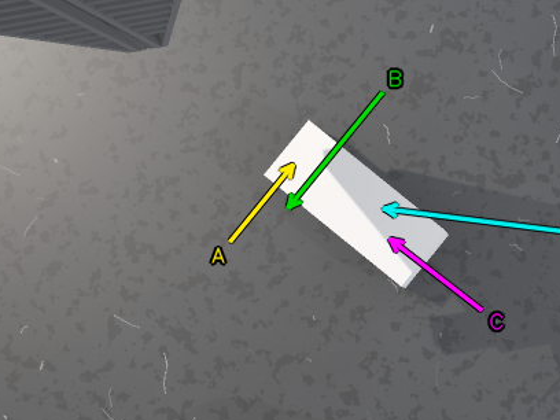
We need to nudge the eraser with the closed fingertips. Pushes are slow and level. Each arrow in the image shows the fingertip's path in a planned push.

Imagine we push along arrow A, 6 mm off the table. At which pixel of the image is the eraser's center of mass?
(357, 205)

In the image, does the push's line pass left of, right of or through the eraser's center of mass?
Left of it

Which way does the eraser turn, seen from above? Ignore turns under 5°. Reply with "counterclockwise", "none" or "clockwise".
clockwise
